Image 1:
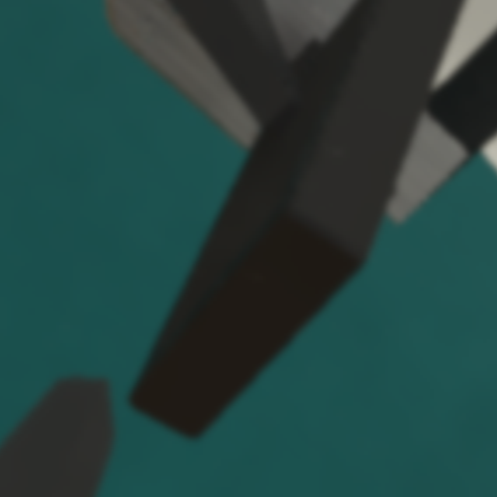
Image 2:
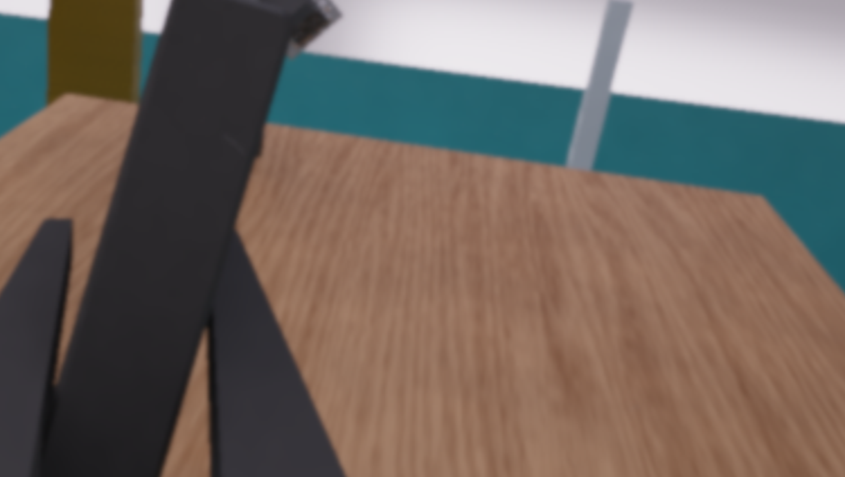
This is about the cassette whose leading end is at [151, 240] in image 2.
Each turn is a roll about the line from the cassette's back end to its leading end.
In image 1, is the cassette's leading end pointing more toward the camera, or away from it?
Toward

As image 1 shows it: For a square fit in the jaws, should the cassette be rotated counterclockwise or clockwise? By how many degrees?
Clockwise, 13.1 degrees

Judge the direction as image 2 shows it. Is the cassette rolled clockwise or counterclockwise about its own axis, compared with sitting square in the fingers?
Clockwise
